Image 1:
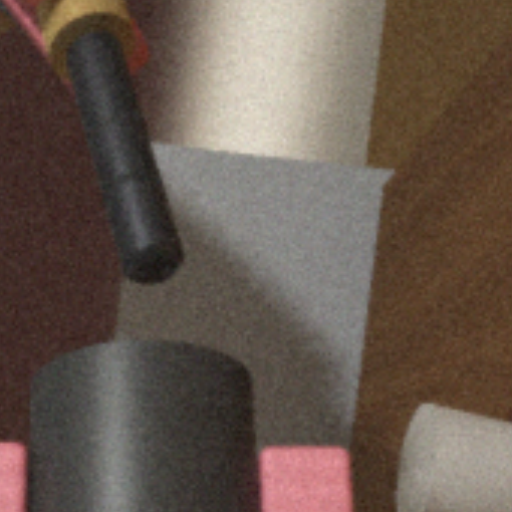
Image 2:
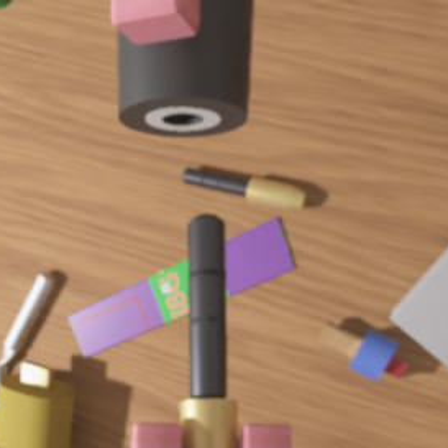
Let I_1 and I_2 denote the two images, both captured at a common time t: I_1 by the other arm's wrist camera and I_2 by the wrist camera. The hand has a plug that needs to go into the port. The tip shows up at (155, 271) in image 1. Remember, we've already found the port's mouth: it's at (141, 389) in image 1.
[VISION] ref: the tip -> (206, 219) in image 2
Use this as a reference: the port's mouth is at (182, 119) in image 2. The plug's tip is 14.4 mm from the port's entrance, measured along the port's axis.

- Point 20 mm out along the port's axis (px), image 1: (139, 200)
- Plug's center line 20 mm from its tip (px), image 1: (111, 118)
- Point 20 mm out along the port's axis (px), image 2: (180, 255)
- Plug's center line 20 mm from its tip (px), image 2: (207, 341)
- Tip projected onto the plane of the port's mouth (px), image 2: (208, 120)
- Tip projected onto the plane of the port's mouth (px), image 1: (157, 405)
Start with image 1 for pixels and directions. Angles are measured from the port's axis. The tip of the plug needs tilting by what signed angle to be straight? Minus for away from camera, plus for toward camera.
-6°
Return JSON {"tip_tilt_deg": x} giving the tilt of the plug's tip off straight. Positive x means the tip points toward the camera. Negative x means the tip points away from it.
{"tip_tilt_deg": 6}
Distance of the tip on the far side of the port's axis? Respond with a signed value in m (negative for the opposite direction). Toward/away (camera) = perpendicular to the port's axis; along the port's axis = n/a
0.0039
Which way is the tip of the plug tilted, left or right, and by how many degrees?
Right, 13 degrees
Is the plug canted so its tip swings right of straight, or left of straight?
Right
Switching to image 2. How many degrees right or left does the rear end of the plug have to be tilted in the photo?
2° left.
